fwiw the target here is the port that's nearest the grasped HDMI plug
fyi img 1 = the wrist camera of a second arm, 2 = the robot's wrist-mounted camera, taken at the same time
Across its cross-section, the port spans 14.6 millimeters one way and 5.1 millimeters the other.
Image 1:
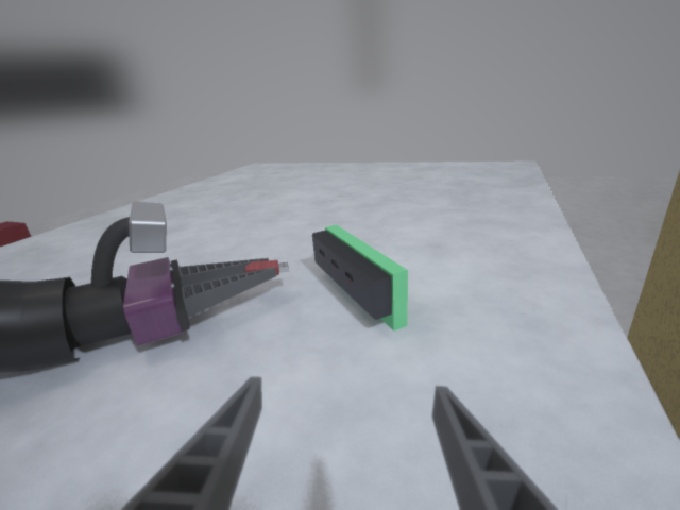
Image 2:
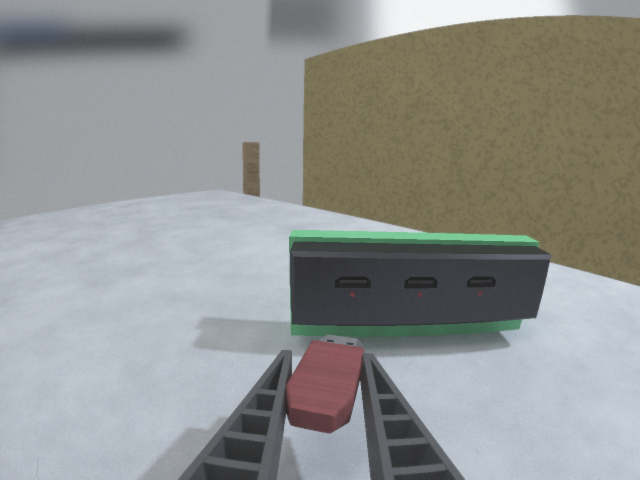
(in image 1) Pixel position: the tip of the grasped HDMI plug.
x=288, y=266
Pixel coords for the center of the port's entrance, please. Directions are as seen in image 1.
x=322, y=252
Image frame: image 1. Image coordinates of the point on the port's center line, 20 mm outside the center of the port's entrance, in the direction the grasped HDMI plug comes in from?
x=302, y=257
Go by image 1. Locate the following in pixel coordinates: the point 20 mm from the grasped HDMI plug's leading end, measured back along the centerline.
x=266, y=268
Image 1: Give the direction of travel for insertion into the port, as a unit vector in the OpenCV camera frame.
[0.90, -0.24, 0.37]
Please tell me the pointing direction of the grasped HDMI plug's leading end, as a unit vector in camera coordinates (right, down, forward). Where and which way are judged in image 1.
[0.97, -0.09, 0.21]
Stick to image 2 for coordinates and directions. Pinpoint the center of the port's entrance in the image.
x=353, y=282
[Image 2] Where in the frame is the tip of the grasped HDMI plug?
x=342, y=342
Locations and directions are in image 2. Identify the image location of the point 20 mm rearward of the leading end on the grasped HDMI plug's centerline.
x=328, y=376
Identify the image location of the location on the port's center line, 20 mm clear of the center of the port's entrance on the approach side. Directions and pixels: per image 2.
x=357, y=304
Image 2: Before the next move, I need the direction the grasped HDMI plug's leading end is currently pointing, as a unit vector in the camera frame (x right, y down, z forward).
[0.23, -0.18, 0.96]
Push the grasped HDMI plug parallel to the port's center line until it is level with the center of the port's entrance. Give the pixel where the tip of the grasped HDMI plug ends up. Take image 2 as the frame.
x=339, y=298
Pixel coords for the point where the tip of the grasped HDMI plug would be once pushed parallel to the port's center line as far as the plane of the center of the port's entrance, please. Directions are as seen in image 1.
x=320, y=257
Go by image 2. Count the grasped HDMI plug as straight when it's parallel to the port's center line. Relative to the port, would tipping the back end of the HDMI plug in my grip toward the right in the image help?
Yes
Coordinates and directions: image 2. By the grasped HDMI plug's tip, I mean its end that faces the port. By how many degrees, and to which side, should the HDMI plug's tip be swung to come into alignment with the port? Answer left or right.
11 degrees, left
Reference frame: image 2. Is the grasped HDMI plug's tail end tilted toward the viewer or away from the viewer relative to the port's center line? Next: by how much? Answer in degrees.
6° toward
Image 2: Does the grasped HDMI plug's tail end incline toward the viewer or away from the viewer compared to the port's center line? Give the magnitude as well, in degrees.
6° toward
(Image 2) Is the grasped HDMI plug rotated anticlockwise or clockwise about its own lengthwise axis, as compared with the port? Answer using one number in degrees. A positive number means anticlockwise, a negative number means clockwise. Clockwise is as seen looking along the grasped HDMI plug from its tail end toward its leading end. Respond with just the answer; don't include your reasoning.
-1
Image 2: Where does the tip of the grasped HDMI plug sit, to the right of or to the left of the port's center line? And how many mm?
7 mm left
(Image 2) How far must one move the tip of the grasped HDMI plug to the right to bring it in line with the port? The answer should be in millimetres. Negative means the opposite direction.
7
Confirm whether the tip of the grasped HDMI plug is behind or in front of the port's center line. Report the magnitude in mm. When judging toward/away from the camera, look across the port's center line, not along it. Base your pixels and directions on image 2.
6 mm behind
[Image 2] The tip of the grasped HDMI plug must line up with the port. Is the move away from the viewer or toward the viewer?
toward
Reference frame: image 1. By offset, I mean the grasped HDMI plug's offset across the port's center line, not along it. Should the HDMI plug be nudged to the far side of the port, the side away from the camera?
No
